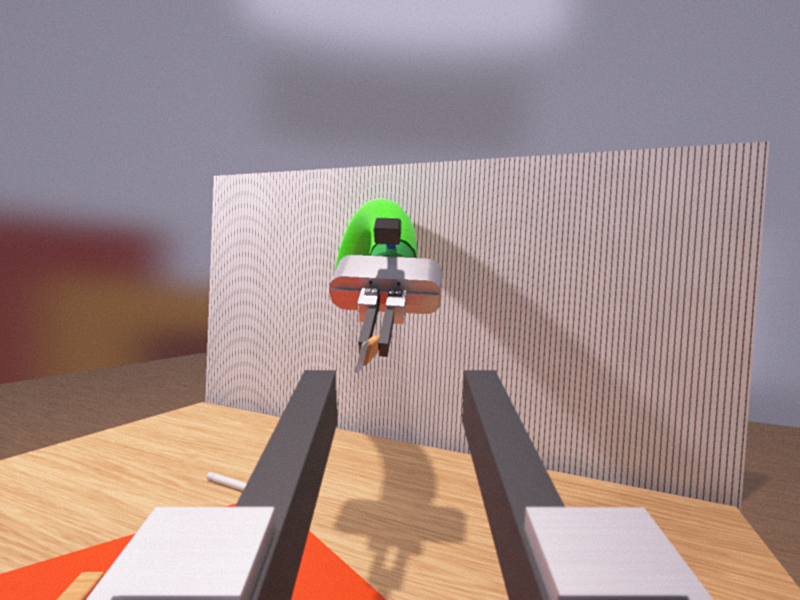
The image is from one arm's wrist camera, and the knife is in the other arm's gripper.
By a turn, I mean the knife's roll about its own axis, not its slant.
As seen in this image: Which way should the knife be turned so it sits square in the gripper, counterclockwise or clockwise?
Counterclockwise

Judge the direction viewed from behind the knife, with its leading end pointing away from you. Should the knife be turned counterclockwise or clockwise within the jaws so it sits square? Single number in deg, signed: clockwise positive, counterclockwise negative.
+10.7
